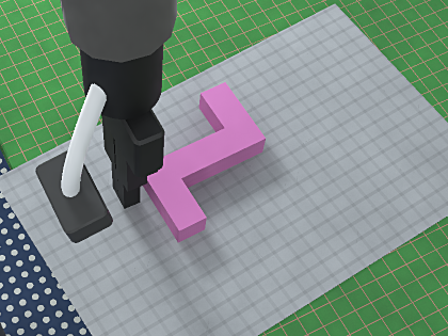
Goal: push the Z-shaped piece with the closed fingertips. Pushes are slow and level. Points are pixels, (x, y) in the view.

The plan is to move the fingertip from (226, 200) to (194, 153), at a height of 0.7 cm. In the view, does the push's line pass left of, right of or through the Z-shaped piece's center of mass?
Through it

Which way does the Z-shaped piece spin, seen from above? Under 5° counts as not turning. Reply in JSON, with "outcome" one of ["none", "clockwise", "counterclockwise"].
{"outcome": "none"}
